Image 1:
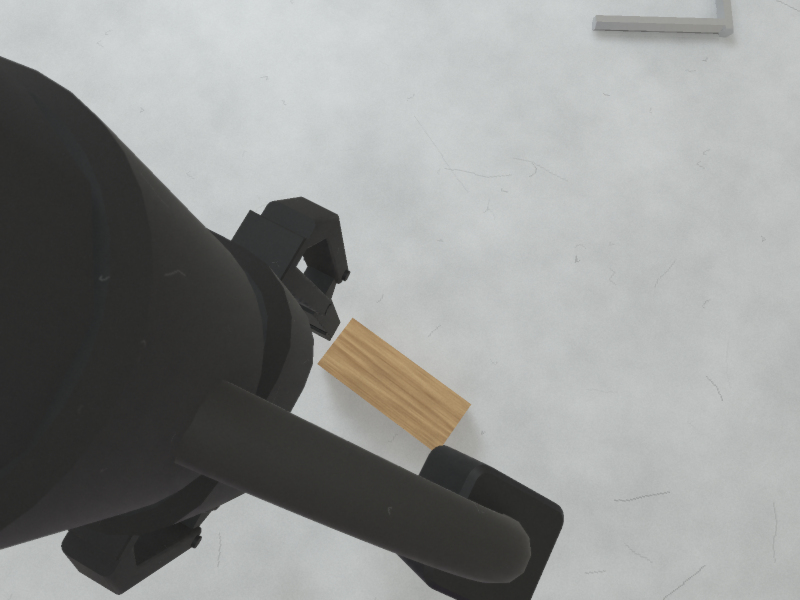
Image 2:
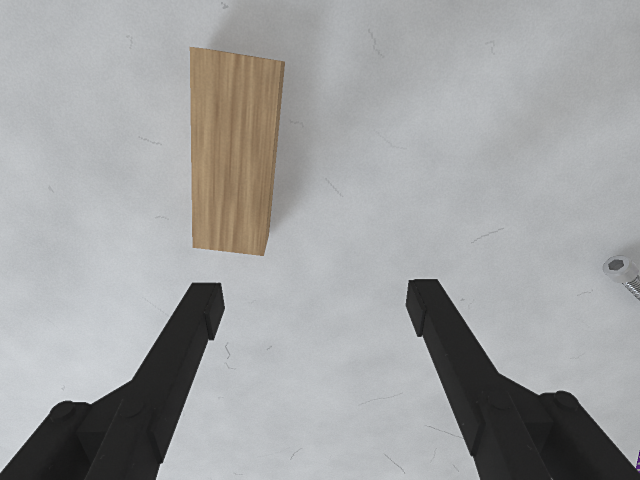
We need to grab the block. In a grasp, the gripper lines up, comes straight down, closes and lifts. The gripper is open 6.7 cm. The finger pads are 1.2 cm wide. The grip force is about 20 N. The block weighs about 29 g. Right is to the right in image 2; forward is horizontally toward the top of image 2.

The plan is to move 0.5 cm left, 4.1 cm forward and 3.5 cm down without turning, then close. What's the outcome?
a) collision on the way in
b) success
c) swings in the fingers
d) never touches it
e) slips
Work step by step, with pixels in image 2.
Open fingertips: [216, 160] and [383, 159]
Their height above the table: 1.4 cm
Way in: a finger hits the block at [211, 178].
Answer: a

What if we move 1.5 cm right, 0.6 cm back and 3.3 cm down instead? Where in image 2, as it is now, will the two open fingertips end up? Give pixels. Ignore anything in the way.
[274, 264] and [421, 262]

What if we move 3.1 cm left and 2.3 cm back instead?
[151, 345] and [322, 342]
